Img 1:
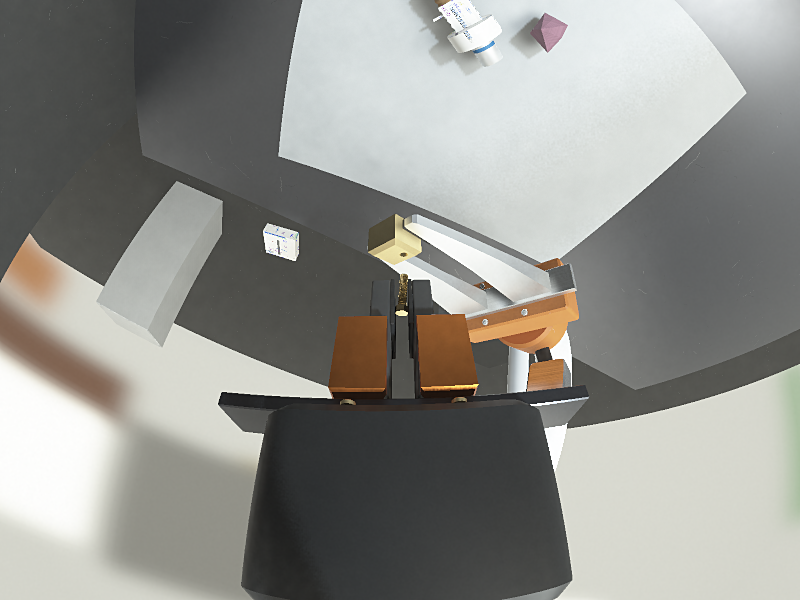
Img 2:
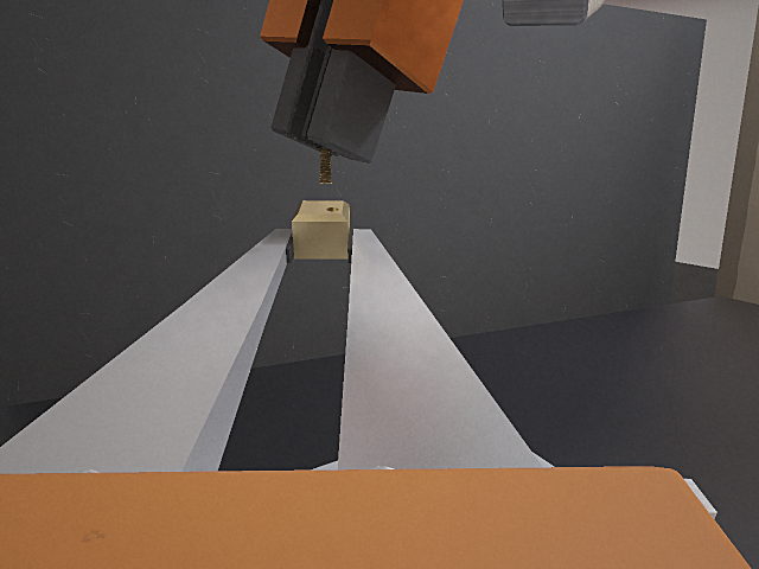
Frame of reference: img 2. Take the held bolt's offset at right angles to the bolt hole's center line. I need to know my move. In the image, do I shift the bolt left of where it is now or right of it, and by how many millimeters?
Right of it, 2 mm
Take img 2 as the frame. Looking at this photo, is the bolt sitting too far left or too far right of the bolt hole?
It's sitting too far left.
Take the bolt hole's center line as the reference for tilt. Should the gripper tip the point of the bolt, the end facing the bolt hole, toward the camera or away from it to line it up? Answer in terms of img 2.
Away from it
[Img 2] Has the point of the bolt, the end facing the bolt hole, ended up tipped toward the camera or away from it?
Toward the camera
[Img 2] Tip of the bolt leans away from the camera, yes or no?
No
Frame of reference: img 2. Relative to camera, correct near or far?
Far
